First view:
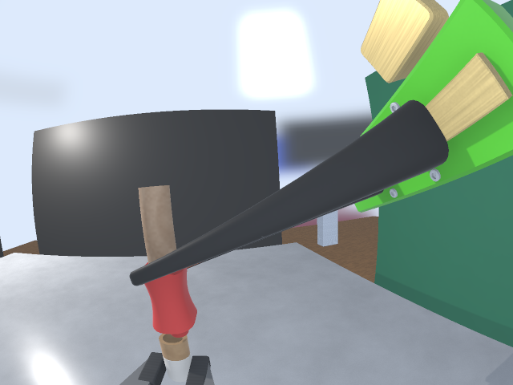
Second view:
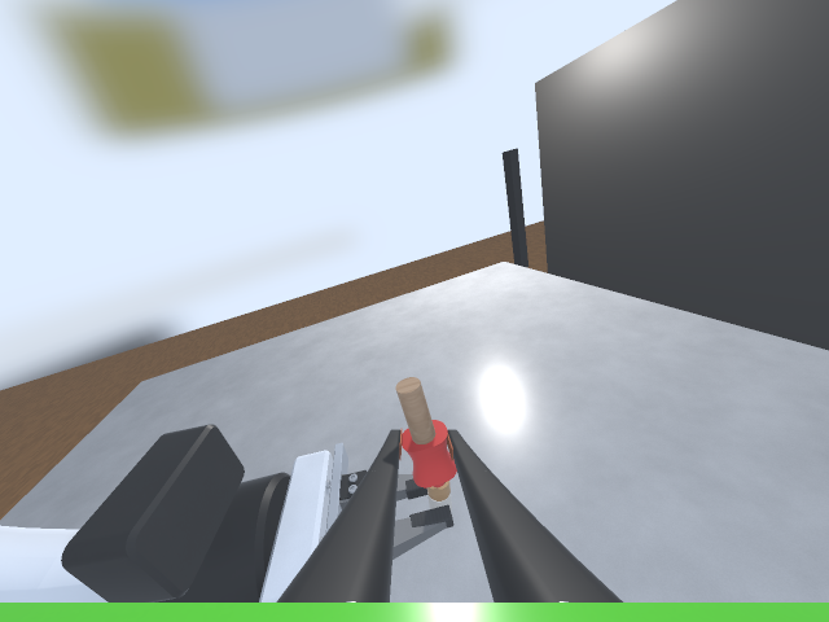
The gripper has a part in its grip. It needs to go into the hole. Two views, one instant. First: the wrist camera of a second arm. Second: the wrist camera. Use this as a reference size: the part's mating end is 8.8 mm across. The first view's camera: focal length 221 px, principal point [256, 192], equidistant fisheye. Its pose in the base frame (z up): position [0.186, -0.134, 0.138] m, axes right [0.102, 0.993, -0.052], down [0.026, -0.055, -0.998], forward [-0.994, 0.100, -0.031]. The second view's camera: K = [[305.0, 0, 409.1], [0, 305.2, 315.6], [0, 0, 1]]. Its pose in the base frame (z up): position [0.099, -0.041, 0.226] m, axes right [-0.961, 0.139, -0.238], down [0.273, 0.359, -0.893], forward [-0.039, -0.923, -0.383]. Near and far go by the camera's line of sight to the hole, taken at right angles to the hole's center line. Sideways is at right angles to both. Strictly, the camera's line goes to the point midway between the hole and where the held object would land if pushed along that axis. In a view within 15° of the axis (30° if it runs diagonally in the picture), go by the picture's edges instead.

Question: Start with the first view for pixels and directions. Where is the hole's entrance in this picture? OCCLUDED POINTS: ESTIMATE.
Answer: [173, 337]

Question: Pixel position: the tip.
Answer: [179, 332]

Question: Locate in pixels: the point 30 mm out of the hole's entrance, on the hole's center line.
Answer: [164, 278]

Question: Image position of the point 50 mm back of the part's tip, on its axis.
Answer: [158, 227]

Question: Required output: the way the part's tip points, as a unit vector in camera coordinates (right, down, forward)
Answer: [0.07, 1.00, 0.05]

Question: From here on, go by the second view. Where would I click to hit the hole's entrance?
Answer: [437, 479]

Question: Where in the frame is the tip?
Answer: [438, 480]

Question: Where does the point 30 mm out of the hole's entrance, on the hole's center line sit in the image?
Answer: [433, 440]

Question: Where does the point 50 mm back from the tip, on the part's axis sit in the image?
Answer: [416, 410]

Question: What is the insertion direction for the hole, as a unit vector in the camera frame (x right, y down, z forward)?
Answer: [0.12, 0.91, 0.40]

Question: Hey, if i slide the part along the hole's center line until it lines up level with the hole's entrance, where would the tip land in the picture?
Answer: [438, 485]

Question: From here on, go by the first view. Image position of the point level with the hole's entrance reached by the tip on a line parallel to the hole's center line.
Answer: [180, 338]

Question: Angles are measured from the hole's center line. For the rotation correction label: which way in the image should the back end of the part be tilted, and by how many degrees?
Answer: Right, 4.9°

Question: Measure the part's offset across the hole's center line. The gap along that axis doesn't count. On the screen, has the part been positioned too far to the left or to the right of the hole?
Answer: It has been positioned too far to the right.

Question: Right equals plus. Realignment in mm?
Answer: -3.6 mm

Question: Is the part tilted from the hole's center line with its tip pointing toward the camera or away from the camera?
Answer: away
